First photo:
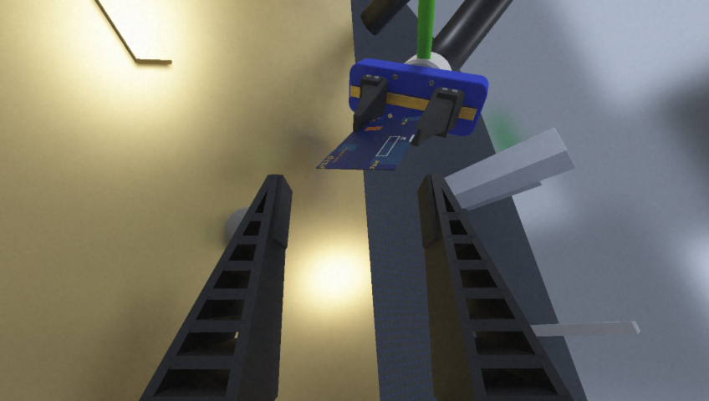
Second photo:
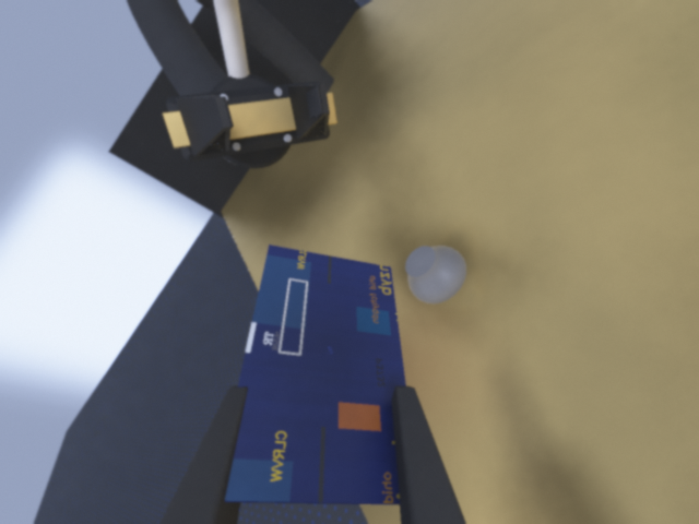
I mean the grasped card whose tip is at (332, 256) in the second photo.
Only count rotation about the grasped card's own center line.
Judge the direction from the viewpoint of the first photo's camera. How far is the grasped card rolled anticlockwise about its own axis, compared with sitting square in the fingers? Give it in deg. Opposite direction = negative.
16
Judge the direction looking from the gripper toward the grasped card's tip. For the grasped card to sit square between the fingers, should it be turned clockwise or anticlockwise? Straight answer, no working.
Anticlockwise
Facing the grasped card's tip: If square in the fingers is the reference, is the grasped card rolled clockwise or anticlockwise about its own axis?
Anticlockwise
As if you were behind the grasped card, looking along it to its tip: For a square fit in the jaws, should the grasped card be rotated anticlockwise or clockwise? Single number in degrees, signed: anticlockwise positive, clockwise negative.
16
